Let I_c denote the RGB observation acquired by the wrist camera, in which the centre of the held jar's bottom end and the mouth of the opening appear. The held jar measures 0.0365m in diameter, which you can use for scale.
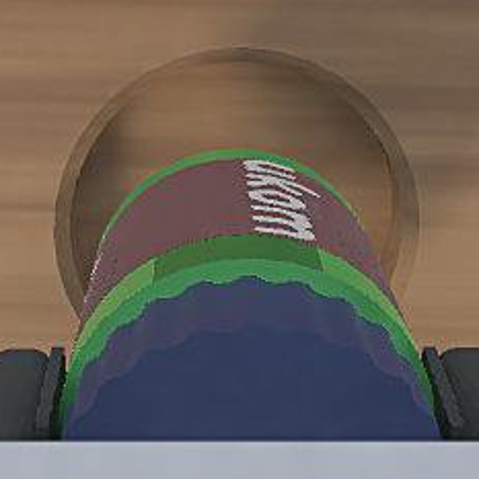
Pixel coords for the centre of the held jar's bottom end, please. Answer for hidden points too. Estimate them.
[233, 286]
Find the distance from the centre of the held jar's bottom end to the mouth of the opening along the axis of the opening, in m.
0.0111
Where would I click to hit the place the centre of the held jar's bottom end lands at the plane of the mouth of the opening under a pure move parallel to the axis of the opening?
[231, 259]
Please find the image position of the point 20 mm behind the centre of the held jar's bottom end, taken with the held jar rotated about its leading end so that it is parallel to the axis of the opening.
[237, 343]
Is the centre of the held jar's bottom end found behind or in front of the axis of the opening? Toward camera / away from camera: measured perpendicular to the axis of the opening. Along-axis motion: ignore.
behind
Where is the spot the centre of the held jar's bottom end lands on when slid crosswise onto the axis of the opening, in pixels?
[238, 264]
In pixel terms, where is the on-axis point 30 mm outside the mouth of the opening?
[243, 316]
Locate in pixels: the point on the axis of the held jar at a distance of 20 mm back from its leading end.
[237, 343]
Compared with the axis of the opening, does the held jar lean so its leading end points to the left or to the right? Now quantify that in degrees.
0°
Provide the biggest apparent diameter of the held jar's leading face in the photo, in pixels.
248
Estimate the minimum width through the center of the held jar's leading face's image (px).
235
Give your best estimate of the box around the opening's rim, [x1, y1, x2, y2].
[69, 65, 404, 391]
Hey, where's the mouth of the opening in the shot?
[236, 238]
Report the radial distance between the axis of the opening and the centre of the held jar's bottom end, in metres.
0.0030
